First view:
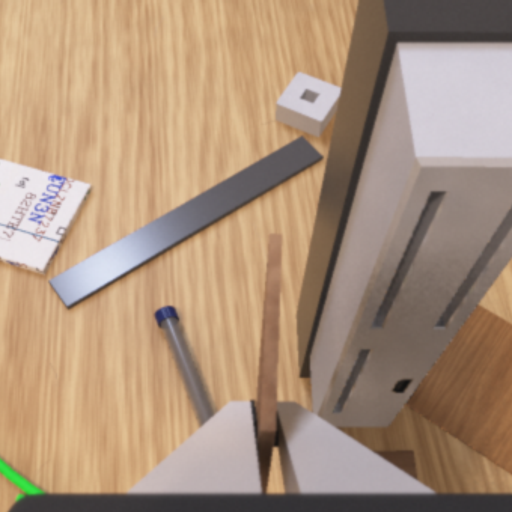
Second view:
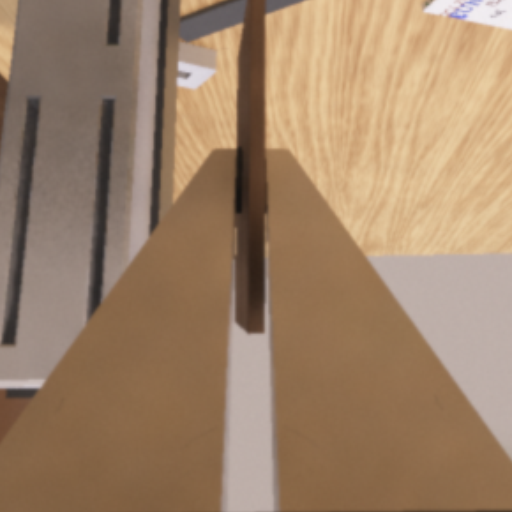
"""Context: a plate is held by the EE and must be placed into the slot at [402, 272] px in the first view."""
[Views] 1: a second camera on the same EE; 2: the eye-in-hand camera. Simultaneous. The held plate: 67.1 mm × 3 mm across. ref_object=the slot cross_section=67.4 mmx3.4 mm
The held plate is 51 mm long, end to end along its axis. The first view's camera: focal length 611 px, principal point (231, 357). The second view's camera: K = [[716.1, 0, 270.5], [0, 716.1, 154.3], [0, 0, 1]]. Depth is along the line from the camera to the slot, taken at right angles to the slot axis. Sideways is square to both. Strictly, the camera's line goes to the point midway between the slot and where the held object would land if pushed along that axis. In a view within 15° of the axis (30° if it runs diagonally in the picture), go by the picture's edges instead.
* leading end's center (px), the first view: (267, 318)
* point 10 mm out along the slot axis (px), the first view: (406, 303)
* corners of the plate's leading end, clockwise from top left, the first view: (269, 232), (282, 233), (266, 380), (257, 379)
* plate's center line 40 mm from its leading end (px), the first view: (262, 450)
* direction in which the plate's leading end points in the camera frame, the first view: [0.07, -0.84, 0.54]
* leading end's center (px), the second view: (241, 186)
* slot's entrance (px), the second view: (99, 213)
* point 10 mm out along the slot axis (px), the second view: (92, 204)
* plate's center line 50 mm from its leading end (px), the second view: (257, 148)
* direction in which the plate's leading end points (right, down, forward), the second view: [-0.10, 0.18, 0.98]
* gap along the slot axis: 12.7 mm
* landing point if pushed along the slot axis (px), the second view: (242, 199)
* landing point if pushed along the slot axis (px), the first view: (266, 279)

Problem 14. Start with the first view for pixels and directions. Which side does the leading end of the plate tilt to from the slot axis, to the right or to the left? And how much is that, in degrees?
right, 2 degrees

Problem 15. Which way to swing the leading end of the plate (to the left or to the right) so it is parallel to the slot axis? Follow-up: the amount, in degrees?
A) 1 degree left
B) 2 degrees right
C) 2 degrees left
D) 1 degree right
C

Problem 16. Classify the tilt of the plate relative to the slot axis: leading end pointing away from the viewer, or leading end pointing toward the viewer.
away

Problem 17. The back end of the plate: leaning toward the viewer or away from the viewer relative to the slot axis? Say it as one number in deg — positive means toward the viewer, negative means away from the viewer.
9

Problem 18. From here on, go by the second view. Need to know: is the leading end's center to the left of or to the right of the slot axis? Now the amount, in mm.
right, 36.6 mm

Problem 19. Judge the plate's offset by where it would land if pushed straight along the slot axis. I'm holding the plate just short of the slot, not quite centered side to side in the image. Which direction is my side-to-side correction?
Leftward.

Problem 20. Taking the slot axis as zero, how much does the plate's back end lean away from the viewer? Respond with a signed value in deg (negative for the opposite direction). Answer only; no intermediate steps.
-9
